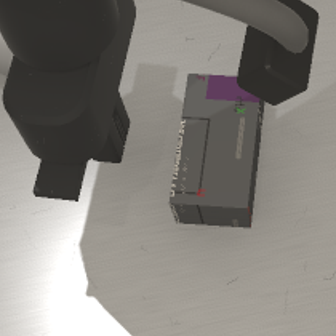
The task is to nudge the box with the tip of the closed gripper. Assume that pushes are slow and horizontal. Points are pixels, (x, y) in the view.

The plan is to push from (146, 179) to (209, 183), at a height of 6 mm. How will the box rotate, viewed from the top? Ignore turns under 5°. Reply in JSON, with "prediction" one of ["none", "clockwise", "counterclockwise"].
{"prediction": "counterclockwise"}
